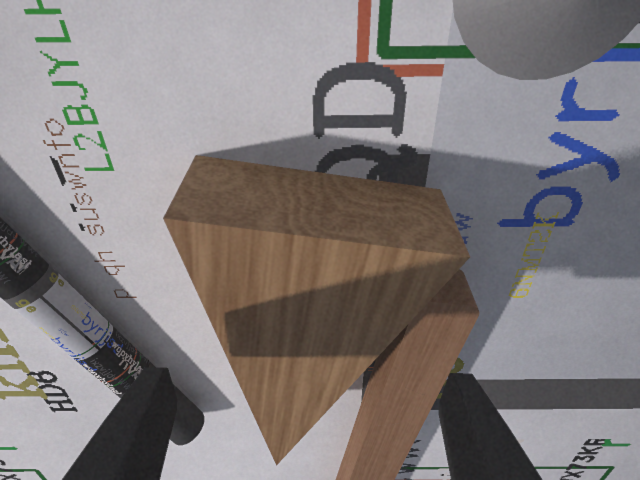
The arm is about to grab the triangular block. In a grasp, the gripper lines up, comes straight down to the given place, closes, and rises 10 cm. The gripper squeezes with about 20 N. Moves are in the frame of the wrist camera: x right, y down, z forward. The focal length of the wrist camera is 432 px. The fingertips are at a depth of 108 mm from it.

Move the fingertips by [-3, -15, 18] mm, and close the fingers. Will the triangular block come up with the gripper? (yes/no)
yes
